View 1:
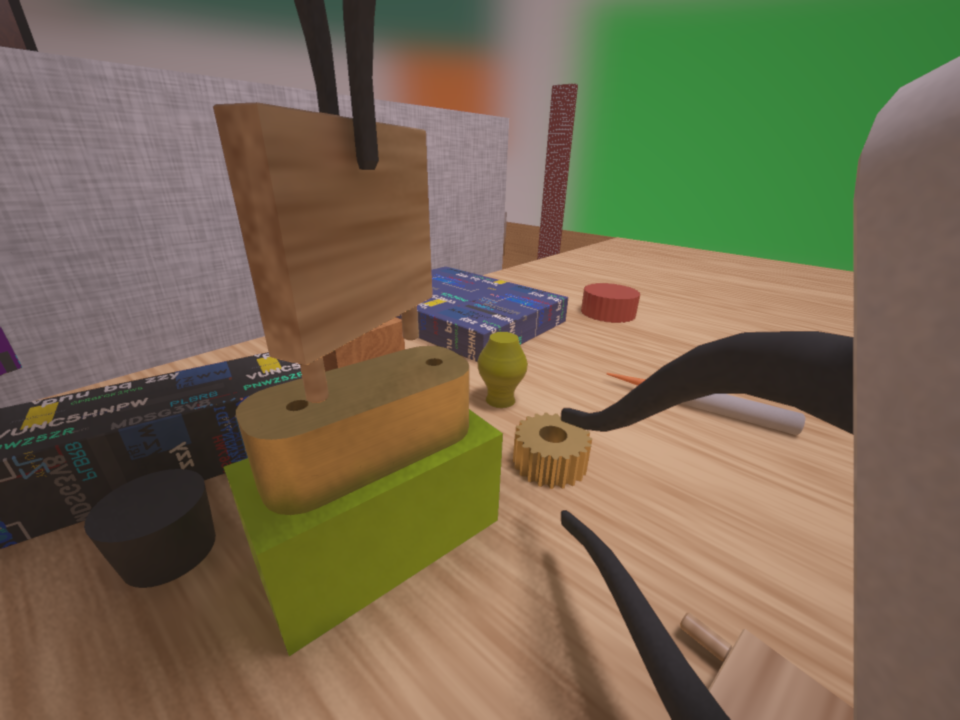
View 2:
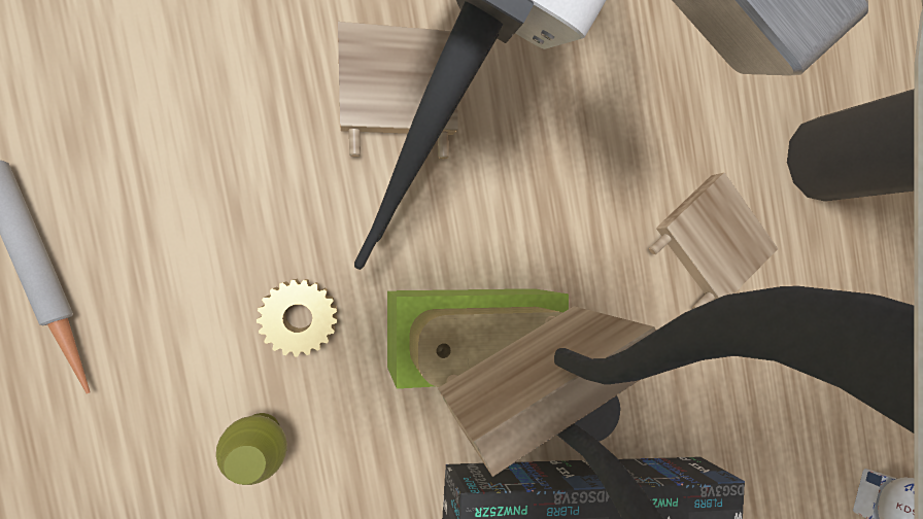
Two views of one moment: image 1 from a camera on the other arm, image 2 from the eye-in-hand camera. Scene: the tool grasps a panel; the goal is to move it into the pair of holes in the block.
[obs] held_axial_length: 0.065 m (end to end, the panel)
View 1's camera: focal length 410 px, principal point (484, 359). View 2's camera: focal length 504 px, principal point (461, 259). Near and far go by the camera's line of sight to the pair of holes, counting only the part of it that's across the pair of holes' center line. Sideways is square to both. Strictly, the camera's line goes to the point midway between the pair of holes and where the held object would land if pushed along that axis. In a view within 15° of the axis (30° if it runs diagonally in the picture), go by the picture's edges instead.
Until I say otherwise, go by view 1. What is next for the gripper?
Roll the panel 28° clockwise, as seen from its back end. Then slide it straight in.

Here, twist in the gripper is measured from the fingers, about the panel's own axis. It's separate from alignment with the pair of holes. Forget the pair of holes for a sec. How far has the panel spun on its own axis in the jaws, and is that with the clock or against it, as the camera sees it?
28 degrees against the clock
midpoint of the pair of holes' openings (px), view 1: (372, 381)
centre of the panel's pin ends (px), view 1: (371, 363)
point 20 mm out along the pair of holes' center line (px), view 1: (366, 321)
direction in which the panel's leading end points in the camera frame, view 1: [-0.02, 0.90, 0.43]
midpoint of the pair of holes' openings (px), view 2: (498, 348)
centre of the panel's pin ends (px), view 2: (502, 351)
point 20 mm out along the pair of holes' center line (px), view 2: (515, 357)
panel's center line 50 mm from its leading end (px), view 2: (554, 384)
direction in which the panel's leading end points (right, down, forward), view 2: [-0.23, -0.02, 0.97]
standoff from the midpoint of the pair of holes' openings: 6.1 mm
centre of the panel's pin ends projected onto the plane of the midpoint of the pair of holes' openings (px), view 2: (498, 348)
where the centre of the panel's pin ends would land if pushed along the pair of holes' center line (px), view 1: (373, 381)
